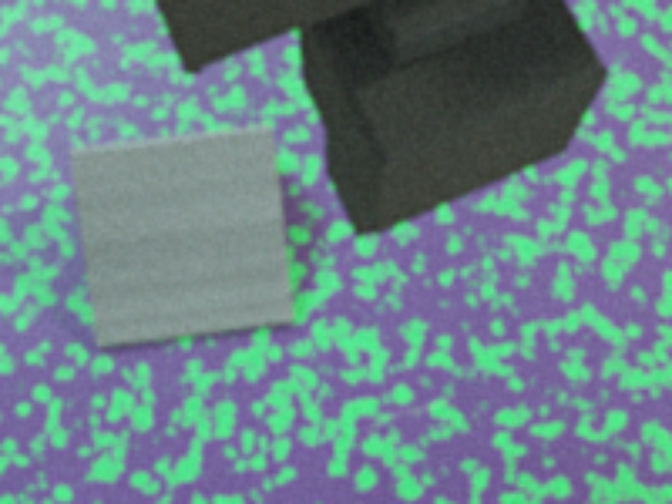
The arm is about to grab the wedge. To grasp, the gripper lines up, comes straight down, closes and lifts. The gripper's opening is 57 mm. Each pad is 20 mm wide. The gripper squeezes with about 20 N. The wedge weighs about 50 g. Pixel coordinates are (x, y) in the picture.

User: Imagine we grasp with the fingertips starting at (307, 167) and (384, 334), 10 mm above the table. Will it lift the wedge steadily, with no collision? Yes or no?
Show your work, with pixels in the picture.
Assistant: Way in: a finger hits the wedge at (265, 131).
Answer: No
